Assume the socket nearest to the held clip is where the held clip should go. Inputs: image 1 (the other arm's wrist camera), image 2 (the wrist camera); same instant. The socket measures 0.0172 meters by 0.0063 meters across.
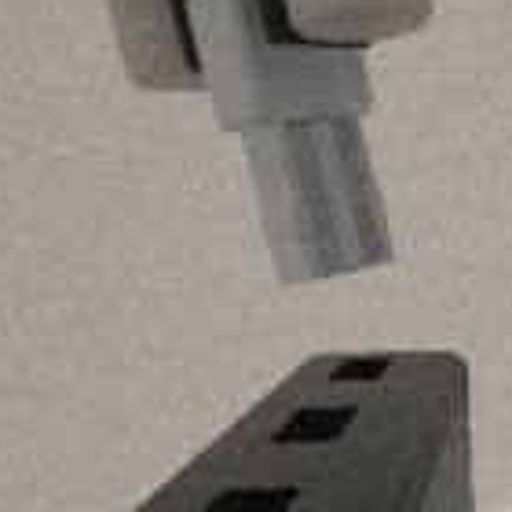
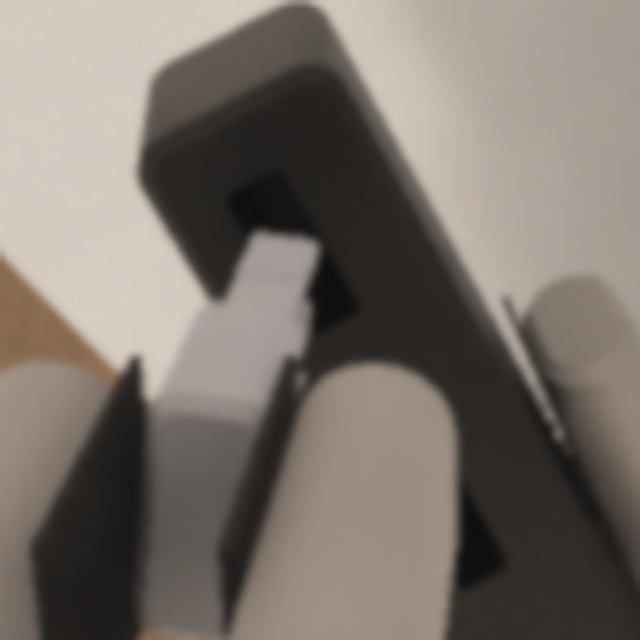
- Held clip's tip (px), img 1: (340, 274)
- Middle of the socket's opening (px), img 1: (361, 369)
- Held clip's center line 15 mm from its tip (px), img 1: (308, 151)
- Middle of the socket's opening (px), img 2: (294, 255)
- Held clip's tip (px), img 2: (279, 311)
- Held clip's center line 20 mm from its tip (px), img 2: (236, 425)
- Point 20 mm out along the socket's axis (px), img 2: (303, 339)
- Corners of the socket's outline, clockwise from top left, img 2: (221, 197), (280, 166), (364, 311), (307, 341)
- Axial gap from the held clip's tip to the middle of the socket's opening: 11.6 mm
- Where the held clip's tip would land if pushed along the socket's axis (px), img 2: (275, 264)
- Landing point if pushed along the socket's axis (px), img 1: (344, 369)
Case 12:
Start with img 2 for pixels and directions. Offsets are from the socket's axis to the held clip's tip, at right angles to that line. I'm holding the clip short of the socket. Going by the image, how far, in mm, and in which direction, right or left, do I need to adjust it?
1.9 mm, right
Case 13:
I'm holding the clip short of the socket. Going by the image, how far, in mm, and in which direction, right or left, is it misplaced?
1.9 mm, left
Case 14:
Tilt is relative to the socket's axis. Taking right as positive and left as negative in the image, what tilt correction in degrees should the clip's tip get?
-12°
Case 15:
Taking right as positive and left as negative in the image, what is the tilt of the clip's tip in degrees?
12°
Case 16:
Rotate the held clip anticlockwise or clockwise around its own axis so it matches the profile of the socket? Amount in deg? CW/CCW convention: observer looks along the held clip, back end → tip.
Anticlockwise, 34°
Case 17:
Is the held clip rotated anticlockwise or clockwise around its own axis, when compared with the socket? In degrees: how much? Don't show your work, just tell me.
Clockwise, 34°
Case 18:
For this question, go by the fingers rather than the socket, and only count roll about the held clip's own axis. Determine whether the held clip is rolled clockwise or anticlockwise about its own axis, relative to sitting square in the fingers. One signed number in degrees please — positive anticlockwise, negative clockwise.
-8
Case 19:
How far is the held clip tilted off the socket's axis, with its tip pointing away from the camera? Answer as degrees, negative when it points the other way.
-3
